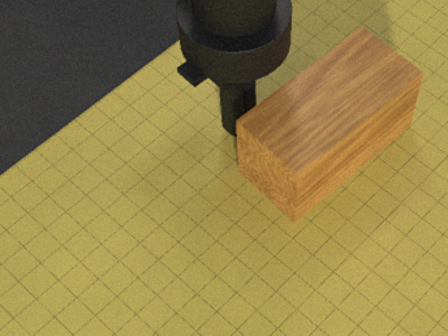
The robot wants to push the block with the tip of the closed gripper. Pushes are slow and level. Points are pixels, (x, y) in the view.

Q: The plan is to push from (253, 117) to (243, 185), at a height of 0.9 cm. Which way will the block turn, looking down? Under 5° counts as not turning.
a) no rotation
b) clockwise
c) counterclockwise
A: c
